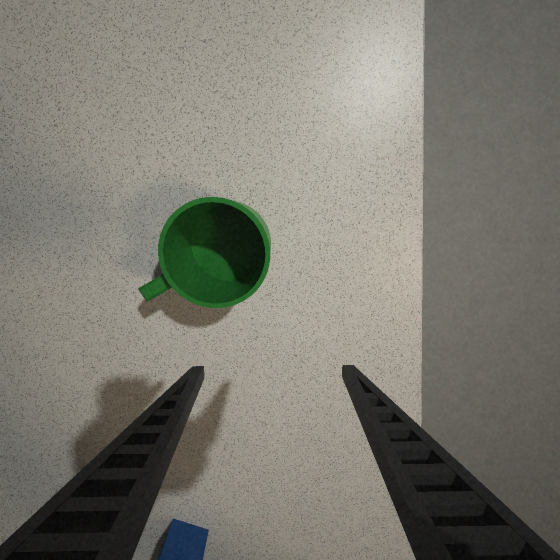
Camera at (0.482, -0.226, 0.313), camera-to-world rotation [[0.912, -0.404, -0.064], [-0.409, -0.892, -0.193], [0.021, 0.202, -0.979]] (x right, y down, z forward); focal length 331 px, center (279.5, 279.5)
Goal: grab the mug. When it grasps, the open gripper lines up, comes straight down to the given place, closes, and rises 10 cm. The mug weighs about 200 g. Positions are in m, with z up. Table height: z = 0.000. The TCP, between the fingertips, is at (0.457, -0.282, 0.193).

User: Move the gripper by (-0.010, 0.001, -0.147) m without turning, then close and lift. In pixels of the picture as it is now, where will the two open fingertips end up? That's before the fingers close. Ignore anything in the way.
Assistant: (228, 291) and (293, 291)

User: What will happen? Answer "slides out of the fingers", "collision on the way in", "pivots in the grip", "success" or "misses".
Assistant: collision on the way in

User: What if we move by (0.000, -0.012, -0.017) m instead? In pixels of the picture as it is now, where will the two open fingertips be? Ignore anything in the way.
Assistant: (223, 375) and (344, 374)

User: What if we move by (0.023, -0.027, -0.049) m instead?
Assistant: (283, 355) and (382, 354)

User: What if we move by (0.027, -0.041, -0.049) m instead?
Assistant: (299, 373) and (396, 372)

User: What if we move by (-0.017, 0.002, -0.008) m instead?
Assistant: (169, 374) and (298, 373)
